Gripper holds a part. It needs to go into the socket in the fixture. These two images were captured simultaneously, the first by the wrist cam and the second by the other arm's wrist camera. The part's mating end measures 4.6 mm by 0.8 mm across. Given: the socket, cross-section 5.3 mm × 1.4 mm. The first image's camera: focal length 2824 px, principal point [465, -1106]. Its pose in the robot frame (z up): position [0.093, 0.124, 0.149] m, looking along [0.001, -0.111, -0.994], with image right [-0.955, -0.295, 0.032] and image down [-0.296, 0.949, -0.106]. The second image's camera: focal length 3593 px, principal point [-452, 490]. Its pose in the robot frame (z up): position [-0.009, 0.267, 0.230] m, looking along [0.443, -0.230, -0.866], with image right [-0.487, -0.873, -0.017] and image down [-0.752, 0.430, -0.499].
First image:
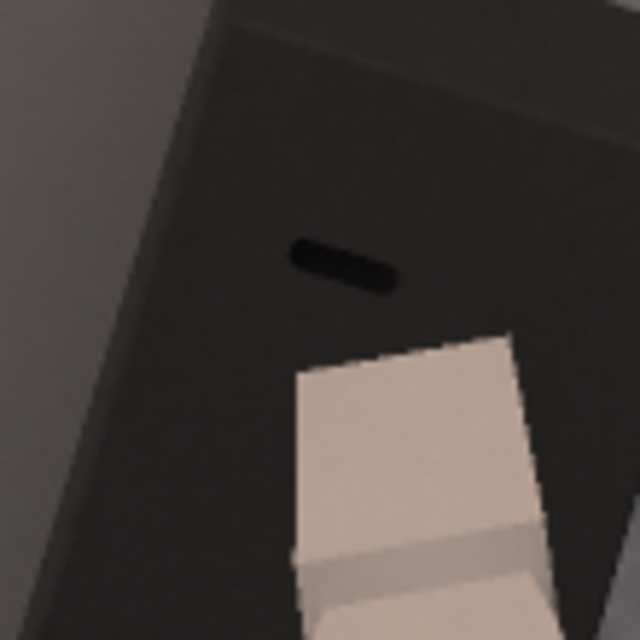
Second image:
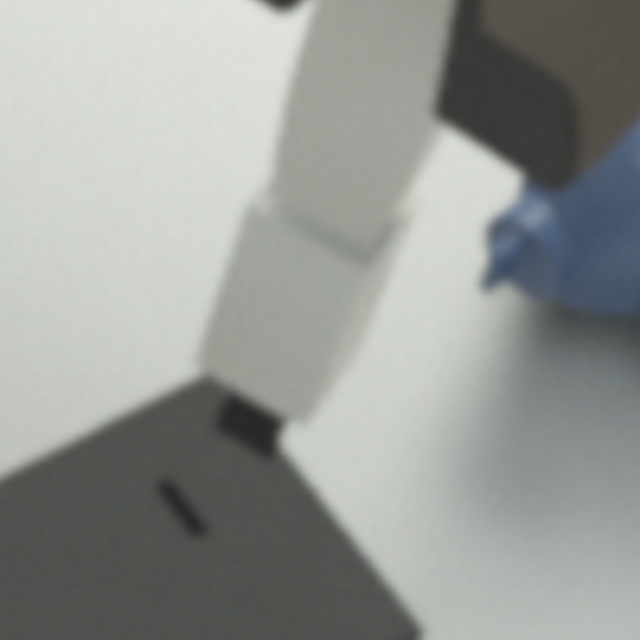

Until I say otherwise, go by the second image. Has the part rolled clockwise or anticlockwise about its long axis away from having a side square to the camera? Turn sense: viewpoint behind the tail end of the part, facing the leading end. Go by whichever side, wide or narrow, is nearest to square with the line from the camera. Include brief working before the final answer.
Across its leading end, its midline runs from [214, 424] to [274, 458]
Square to the camera, that would run from [211, 429] to [277, 453]
So it's rolled about 13° clockwise
Answer: clockwise
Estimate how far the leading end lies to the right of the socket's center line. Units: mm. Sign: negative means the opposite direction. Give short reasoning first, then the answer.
Leading end at [244, 441], socket at [182, 509]
Gap along the axis ≈ 11.9 mm
Pushed straight in, it lands at [218, 528]
Its miss has a component of 40.8 px to the right
Scale that way ≈ 14.63 px/mm
Offset = 40.8 / 14.63 = 2.8 mm
Answer: 2.8
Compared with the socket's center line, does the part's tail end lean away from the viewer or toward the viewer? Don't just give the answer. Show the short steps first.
If it were straight, the part would be seen about 32° from end-on
It's seen about 34° from end-on
Its tail end leans 34 - 32 = 2° away from the viewer, so its leading end points toward the viewer
Answer: away
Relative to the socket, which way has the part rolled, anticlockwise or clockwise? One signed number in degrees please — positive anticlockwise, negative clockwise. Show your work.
Across its leading end, its midline runs from [214, 424] to [274, 458]
Matched to the socket, that would run from [224, 415] to [264, 467]
So it's rolled about 26° anticlockwise
Answer: 26
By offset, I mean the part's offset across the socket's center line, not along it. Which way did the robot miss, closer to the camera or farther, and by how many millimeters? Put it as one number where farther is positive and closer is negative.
-0.7 mm
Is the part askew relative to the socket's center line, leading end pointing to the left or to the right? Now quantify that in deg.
2 degrees left
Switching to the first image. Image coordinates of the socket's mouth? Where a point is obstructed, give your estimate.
[343, 267]
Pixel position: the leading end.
[408, 359]
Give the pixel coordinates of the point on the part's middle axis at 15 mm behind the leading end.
[421, 503]
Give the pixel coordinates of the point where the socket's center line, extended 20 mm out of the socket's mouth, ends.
[338, 458]
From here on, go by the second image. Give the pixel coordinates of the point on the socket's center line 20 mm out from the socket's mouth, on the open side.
[223, 356]
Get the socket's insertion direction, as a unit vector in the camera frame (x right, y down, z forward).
[0.02, 0.50, 0.87]
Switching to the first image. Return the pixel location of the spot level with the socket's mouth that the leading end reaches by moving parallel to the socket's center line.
[405, 255]
